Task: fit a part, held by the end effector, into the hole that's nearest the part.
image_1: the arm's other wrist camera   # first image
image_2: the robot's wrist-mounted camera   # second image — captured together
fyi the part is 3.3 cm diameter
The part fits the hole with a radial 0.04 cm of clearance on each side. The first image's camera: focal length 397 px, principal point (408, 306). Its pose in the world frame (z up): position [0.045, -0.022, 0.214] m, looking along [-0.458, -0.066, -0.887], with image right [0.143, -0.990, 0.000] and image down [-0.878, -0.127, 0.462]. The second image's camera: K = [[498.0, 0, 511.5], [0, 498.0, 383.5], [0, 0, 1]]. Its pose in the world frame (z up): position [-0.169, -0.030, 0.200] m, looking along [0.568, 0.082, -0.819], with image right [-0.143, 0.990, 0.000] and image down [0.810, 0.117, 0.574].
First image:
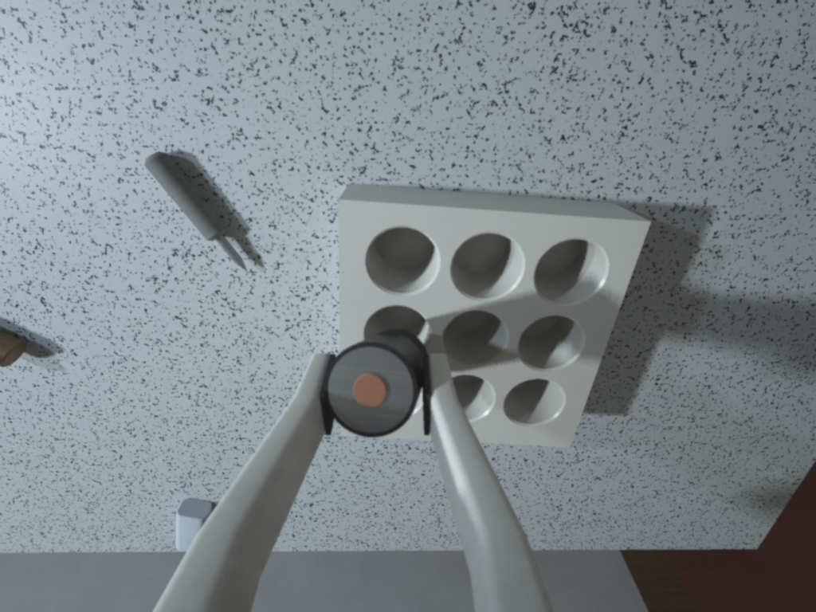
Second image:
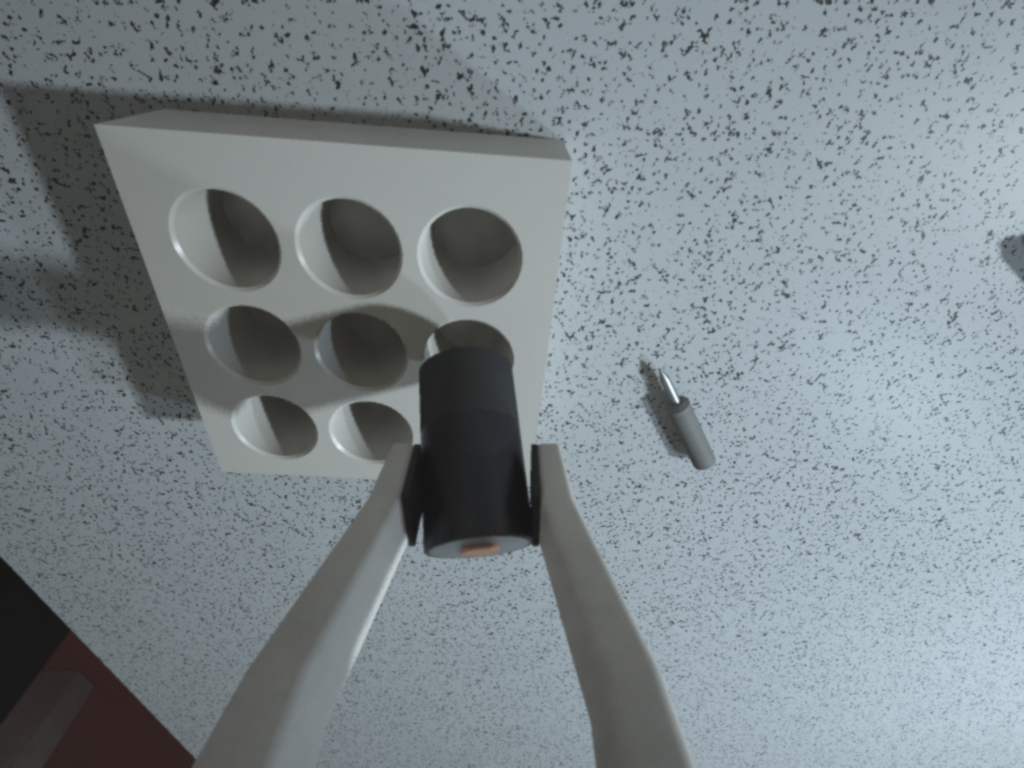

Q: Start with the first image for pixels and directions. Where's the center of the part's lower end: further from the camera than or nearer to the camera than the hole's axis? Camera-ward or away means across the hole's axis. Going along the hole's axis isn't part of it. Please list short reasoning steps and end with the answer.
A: The first image: tip at (395, 361), hole at (397, 335)
The second image: tip at (465, 371), hole at (467, 359)
Let g be the gap along the axis, d the offset away from the first image's camera, and s the offset to the right in the first image
s ≈ -0.5 mm
In the first image it looks 13.2 mm out along the axis: 0.53 g + 0.85 d = 13.2
In the second image it looks 4.2 mm out along the axis: 0.54 g - 0.84 d + 0.1 s = 4.2
Solving: g = 16.3 mm, d = 5.4 mm
Answer: Further
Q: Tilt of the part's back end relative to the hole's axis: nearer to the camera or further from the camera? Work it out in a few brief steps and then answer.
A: Tip at (395, 361)
50 mm back along its center line: (376, 383)
If it were straight, that would be at (392, 438)
The difference has a component of 44.3 px nearer to the camera
At about 2.03 px/mm, that's 44.3 / 2.03 = 21.8 mm
Its back end leans asin(21.8 / 50) = 26° that way, so its tip points further from the camera
Answer: Nearer
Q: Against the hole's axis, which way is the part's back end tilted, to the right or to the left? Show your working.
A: Tip at (395, 361)
50 mm back along its center line: (376, 383)
If it were straight, that would be at (392, 438)
The difference has a component of 17.8 px to the left
At about 2.66 px/mm, that's 17.8 / 2.66 = 6.7 mm
Its back end leans asin(6.7 / 50) = 8° that way, so its tip points to the right
Answer: Left
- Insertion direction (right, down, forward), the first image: [0.00, -0.46, 0.89]
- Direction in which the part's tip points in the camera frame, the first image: [0.11, -0.02, 0.99]
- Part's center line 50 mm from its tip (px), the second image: (476, 511)
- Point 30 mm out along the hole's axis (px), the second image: (461, 407)
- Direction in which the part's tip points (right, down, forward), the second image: [-0.11, -0.87, 0.47]
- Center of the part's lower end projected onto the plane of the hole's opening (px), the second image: (469, 347)
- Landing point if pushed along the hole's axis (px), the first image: (396, 343)
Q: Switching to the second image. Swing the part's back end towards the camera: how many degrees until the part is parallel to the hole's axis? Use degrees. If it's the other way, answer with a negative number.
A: 25
